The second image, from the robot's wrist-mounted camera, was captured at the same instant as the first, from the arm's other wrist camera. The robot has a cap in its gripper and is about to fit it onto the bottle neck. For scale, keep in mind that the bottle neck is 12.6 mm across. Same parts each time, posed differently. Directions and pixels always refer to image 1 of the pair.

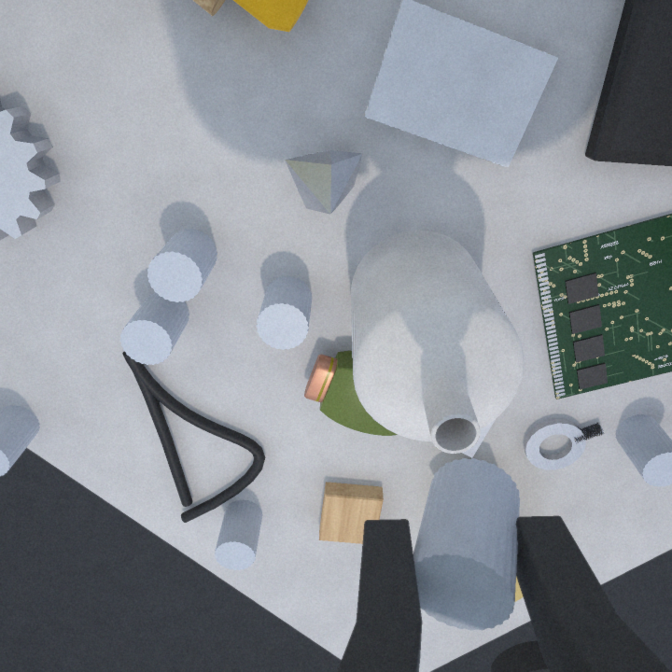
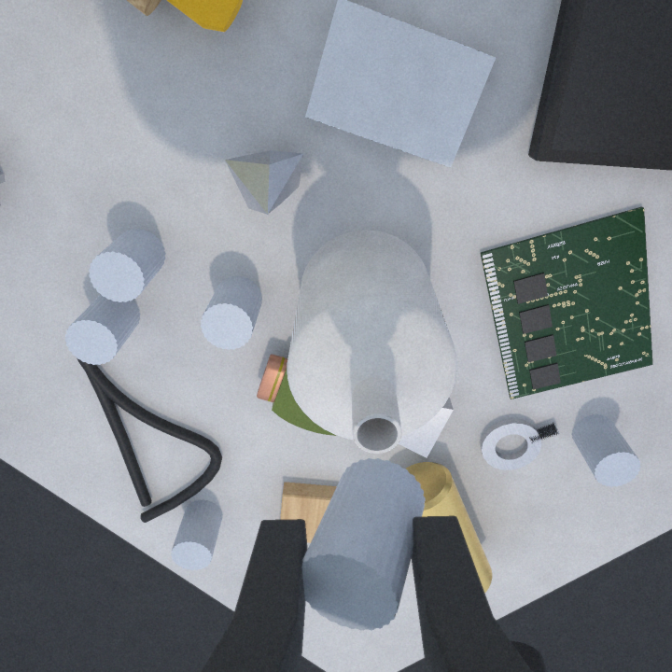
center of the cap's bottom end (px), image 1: (474, 493)
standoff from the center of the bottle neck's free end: 0.023 m

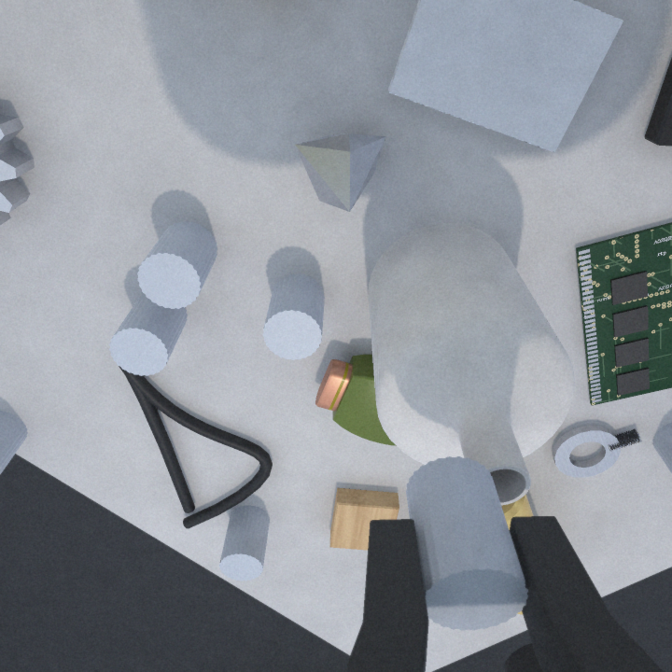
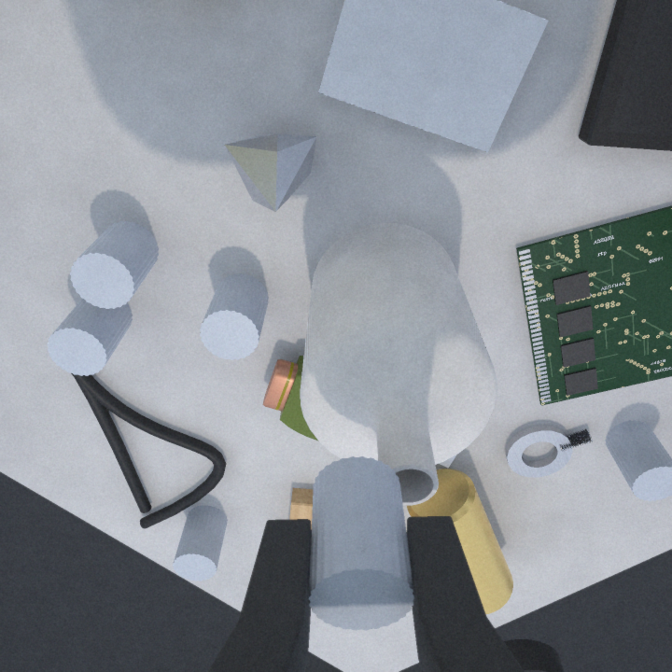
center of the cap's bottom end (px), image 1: (449, 487)
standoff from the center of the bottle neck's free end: 0.000 m
